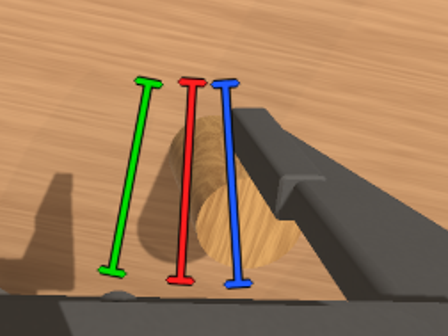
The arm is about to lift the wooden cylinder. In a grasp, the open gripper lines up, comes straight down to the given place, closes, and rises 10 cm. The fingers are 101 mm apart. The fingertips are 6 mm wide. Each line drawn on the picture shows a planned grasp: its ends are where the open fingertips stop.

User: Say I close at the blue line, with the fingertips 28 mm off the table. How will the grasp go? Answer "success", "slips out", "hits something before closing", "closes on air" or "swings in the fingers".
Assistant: success
